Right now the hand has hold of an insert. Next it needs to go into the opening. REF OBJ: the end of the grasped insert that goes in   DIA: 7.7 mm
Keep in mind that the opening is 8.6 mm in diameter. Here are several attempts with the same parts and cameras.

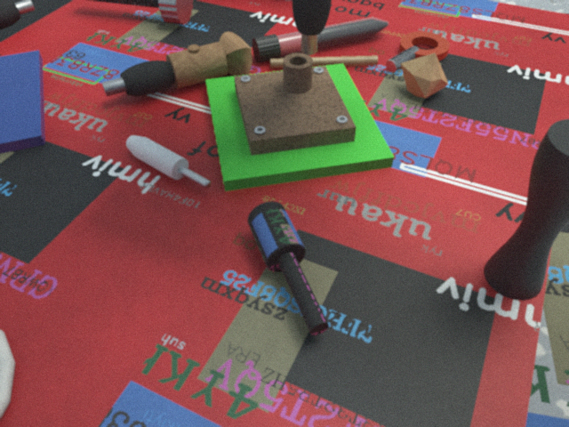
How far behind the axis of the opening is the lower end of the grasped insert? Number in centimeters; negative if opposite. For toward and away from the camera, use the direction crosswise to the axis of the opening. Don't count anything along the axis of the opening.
-0.8
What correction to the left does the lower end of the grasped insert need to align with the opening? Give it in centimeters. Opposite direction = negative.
0.5
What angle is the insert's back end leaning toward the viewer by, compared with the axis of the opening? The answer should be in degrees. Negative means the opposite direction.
1
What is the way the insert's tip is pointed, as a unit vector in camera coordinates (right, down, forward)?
[-0.01, 0.68, 0.73]

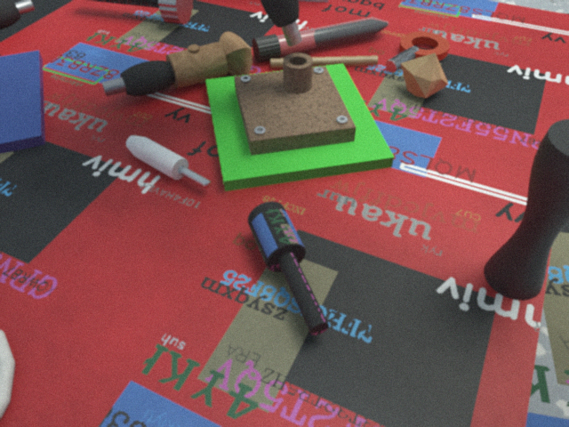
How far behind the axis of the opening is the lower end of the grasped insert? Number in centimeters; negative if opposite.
0.4
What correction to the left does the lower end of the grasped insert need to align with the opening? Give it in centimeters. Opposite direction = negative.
-0.2
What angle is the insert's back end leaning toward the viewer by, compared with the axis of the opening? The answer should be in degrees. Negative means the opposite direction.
-8
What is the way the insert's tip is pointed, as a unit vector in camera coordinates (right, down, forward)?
[0.35, 0.74, 0.57]
